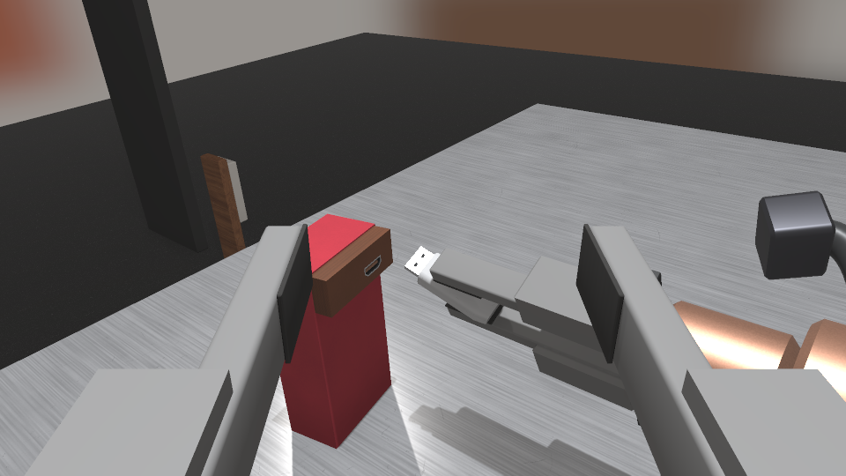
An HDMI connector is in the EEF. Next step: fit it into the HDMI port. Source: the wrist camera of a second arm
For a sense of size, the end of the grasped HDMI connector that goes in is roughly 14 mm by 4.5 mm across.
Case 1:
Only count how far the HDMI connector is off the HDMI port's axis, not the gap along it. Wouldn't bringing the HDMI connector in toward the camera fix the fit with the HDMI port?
No
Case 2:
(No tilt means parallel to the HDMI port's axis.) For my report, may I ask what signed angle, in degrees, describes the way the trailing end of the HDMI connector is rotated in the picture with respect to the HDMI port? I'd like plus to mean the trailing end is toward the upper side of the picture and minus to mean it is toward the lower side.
-19°
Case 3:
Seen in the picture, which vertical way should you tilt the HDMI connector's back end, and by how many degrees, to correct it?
Up, 19°
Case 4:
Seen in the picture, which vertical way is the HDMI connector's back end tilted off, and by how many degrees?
Down, 19°
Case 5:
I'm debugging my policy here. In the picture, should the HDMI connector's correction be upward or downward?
Downward
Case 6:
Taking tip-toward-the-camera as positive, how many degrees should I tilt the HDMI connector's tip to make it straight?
-13 degrees
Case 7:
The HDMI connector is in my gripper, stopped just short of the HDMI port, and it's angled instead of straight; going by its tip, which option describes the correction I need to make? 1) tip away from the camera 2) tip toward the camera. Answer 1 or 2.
1
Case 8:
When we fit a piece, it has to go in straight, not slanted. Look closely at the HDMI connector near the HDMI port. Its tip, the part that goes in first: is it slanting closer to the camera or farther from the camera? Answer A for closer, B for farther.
A
